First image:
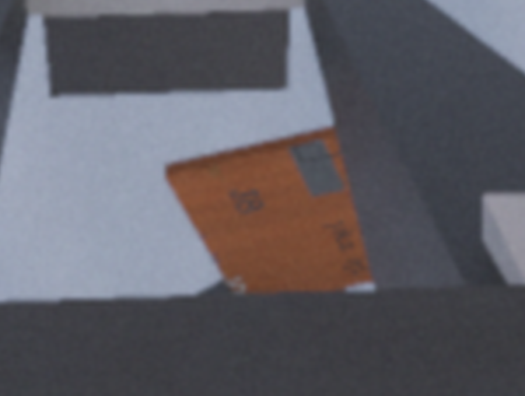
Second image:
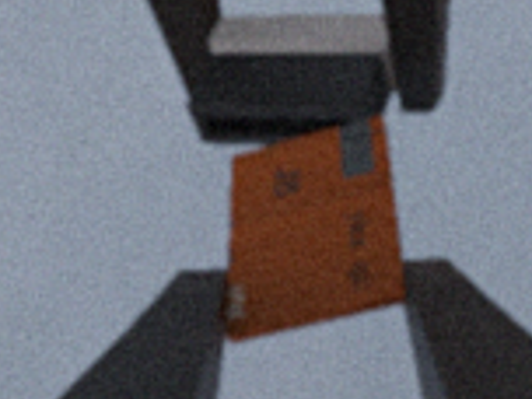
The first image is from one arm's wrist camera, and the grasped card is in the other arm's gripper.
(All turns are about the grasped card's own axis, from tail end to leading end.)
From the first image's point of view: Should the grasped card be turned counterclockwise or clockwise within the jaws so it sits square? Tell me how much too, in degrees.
17° counterclockwise
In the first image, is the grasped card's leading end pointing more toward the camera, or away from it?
toward
